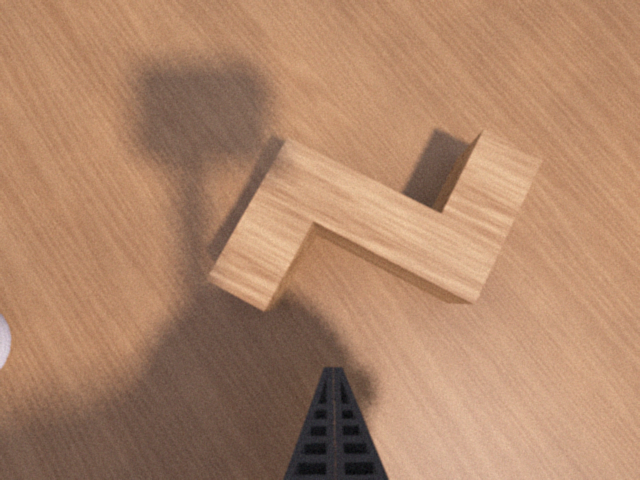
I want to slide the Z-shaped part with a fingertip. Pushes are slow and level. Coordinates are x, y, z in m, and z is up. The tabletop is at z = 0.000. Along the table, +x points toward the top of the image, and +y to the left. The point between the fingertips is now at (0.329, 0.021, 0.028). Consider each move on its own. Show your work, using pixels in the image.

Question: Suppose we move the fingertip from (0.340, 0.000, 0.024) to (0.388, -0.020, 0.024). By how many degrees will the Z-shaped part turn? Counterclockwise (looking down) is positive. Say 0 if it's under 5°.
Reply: Center of mass: (372, 225)
Path: (392, 350) to (442, 218)
Looking along the push, its line passes 0.023 m right of the center of mass.
Pushing on the right turns it counterclockwise.
Answer: 28

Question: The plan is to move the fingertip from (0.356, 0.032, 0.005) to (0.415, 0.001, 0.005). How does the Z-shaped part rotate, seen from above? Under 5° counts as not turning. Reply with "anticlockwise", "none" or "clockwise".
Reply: Center of mass: (372, 225)
Path: (306, 304) to (379, 168)
Looking along the push, its line passes 0.009 m left of the center of mass.
Pushing on the left turns it clockwise.
Answer: clockwise

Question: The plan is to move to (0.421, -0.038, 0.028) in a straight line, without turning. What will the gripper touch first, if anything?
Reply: Path of the gripper's tip: (333, 385) to (488, 131)
Height above the table: 0.028 m to 0.028 m
After 0.043 m, a finger hits the Z-shaped part at (407, 269).
Answer: The Z-shaped part

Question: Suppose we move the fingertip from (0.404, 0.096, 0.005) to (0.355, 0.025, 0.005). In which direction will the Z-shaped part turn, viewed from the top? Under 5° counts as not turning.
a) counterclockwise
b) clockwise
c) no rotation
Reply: Center of mass: (372, 225)
Path: (162, 193) to (324, 307)
Looking along the push, its line passes 0.038 m right of the center of mass.
Pushing on the right turns it counterclockwise.
Answer: a

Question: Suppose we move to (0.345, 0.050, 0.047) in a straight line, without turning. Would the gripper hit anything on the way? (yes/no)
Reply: Path of the gripper's tip: (333, 385) to (239, 342)
Height above the table: 0.028 m to 0.047 m
Nothing is in the way.
Answer: no

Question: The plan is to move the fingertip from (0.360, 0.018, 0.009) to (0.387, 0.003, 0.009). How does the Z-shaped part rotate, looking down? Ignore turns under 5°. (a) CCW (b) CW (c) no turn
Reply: Center of mass: (372, 225)
Path: (341, 293) to (375, 229)
Looking along the push, its line passes 0.002 m right of the center of mass.
That leaves almost no lever to turn it.
Answer: c
